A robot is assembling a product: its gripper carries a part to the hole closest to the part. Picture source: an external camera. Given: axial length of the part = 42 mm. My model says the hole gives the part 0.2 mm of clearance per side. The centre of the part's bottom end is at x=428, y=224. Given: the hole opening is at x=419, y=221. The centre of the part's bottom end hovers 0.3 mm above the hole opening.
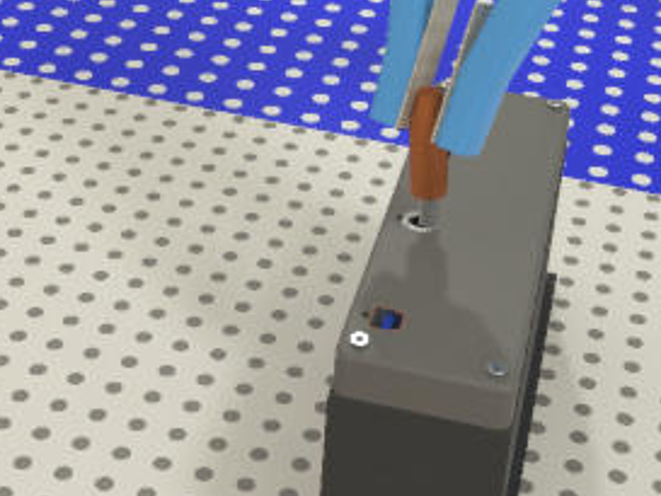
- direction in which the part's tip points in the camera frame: [0.04, 0.91, 0.42]
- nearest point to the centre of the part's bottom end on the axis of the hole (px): x=419, y=220
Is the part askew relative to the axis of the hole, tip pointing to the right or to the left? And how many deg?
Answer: 5° right
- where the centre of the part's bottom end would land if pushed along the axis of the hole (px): x=428, y=225
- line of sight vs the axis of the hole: 55°
